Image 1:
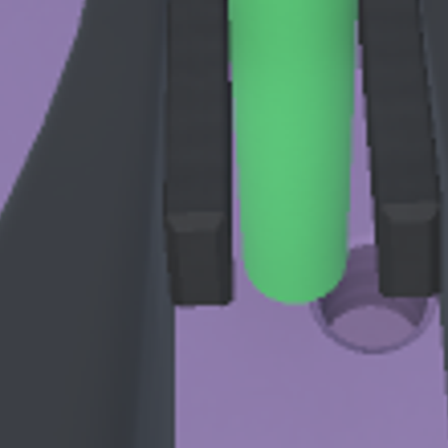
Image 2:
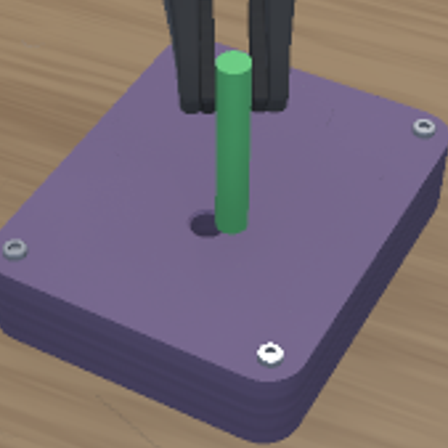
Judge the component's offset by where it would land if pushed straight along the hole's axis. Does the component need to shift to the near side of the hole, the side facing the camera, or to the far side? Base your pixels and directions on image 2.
far
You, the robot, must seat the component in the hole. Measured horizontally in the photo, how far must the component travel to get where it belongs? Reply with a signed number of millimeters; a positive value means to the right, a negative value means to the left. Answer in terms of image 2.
-4 mm
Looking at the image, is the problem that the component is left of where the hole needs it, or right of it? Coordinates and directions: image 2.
It's right of it.
